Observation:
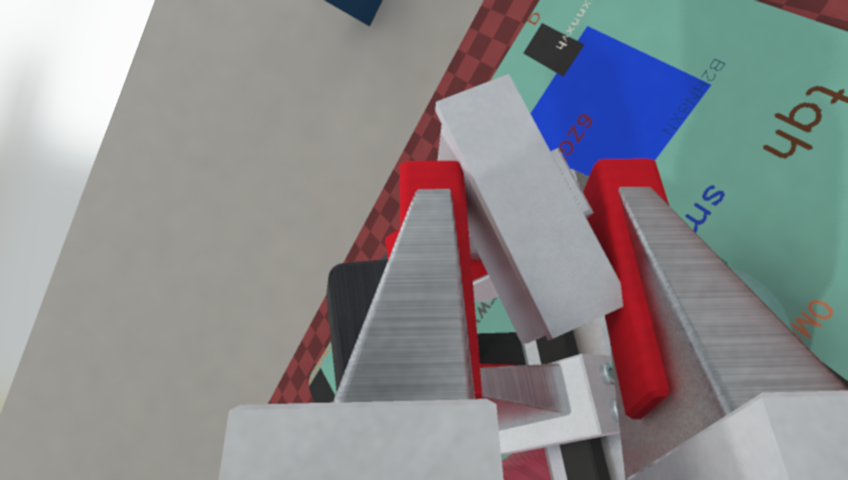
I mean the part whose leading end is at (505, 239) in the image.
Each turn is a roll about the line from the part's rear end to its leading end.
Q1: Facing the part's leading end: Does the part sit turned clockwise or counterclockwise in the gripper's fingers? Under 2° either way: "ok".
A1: clockwise
